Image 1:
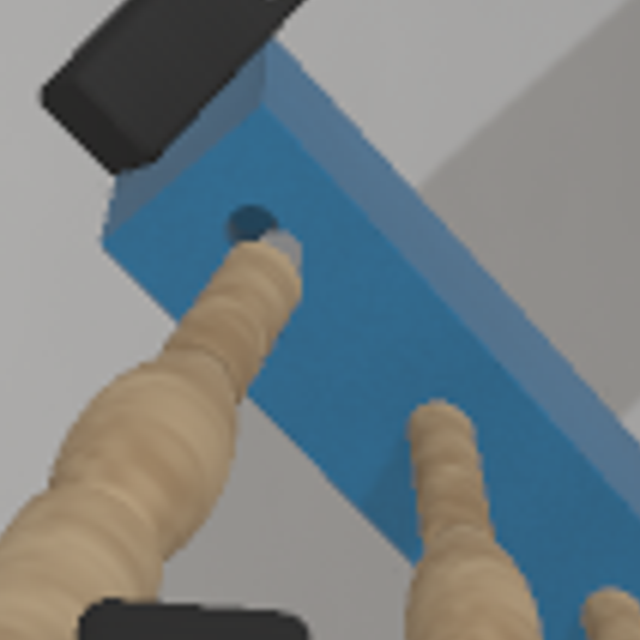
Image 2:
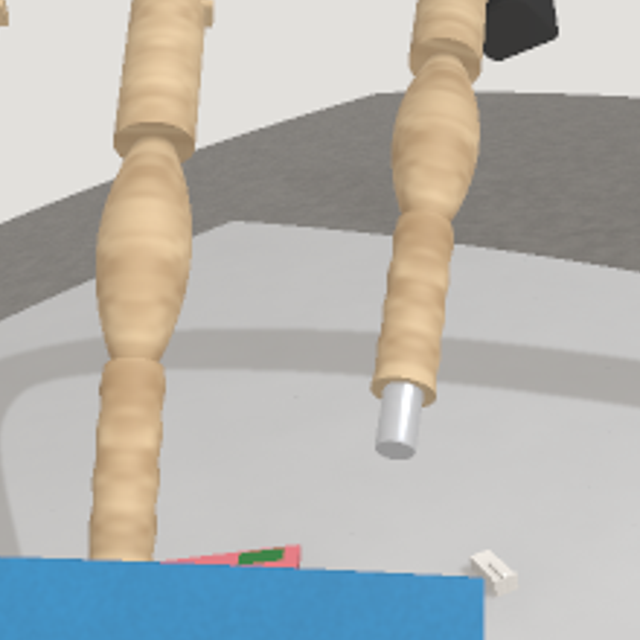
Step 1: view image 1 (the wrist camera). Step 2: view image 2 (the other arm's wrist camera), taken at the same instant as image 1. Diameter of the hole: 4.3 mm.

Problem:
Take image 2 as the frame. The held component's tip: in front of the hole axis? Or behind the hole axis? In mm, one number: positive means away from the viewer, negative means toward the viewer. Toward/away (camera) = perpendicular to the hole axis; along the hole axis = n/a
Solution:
-3.2
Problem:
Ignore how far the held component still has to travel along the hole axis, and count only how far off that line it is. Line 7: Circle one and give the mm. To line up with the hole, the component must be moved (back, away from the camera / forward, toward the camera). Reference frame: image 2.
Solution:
Back, away from the camera, 3.2 mm
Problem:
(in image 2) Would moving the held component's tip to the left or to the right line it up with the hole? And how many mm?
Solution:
Left, 1.0 mm
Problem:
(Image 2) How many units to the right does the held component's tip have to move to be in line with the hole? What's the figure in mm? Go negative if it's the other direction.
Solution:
-1.0
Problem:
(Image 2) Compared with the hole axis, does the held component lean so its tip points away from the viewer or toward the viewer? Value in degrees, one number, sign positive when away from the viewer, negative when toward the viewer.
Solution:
-9
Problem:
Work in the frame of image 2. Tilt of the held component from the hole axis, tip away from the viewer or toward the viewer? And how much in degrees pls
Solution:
Toward, 9°
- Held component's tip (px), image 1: (278, 254)
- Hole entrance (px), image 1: (251, 232)
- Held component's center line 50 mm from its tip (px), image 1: (95, 542)
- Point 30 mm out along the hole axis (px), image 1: (245, 380)
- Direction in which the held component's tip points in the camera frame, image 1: [0.17, -0.40, 0.90]
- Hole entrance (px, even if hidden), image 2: (383, 590)
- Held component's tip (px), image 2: (395, 450)
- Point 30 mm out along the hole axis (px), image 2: (383, 291)
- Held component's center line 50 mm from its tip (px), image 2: (443, 76)
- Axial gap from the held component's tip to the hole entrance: 12.1 mm
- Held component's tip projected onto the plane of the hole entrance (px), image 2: (394, 583)
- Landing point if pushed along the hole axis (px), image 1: (279, 202)
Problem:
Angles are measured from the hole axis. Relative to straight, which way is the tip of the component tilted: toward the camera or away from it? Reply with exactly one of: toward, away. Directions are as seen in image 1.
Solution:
away
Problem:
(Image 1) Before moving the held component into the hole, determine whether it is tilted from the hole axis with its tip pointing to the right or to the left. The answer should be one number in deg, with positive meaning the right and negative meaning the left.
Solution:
11
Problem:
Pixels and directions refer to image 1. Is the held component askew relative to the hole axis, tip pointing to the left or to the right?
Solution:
Right
